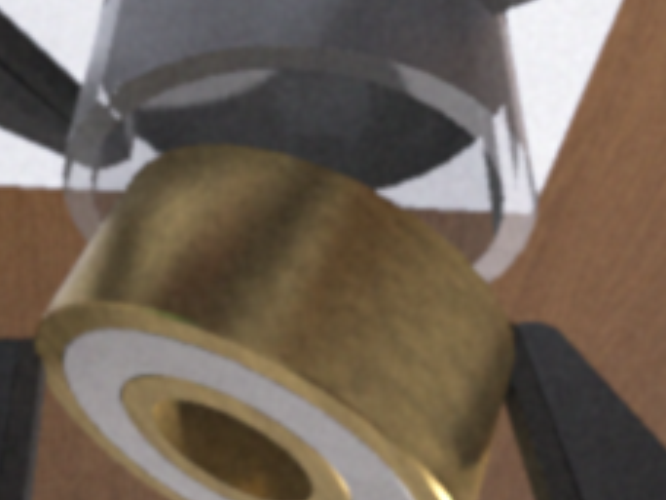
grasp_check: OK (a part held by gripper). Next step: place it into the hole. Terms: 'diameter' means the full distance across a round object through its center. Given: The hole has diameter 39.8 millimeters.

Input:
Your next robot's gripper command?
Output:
Swing the part's back end 19.7° to the right, pivoting on its leading end. Move the part 1.4 mm to the left and 3.3 mm toward the viewer. Then slide it straight in.
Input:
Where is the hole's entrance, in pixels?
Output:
(292, 209)
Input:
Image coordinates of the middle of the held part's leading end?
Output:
(304, 289)
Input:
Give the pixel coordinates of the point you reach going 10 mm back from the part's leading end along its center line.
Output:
(263, 381)
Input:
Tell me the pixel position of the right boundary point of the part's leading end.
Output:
(511, 370)
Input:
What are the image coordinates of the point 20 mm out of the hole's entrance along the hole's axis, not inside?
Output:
(283, 408)
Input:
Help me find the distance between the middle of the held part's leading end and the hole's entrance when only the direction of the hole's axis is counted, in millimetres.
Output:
6.7
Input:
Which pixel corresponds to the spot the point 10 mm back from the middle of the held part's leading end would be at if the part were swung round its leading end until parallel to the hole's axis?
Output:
(301, 390)
